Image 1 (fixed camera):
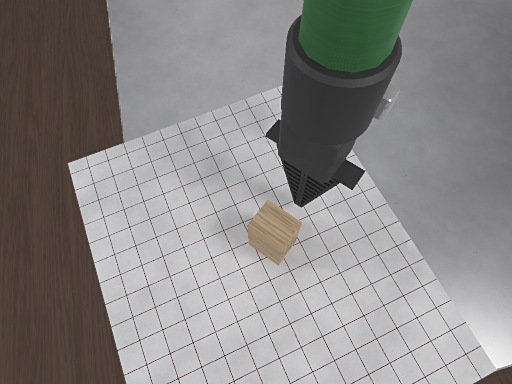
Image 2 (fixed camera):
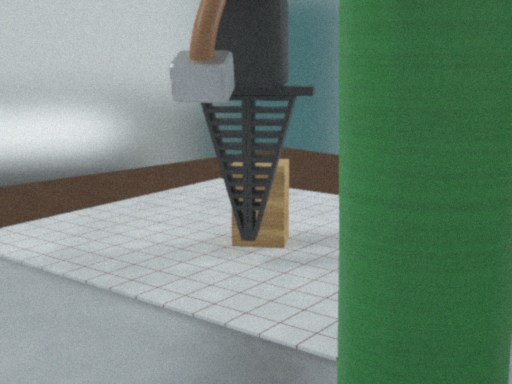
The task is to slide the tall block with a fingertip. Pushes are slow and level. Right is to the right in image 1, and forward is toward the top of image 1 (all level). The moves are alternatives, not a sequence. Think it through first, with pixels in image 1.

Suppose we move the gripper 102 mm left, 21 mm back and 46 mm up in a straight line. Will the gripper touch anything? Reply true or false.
Path of the gripper's tip: [301, 201] to [204, 201]
Height above the table: 18 mm to 64 mm
After 45 mm, a finger hits the tall block at [267, 199].
Answer: true

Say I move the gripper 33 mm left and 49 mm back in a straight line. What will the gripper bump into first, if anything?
Path of the gripper's tip: [301, 201] to [273, 242]
Height above the table: 18 mm to 18 mm
After 29 mm, a finger hits the tall block at [285, 211].
Answer: The tall block
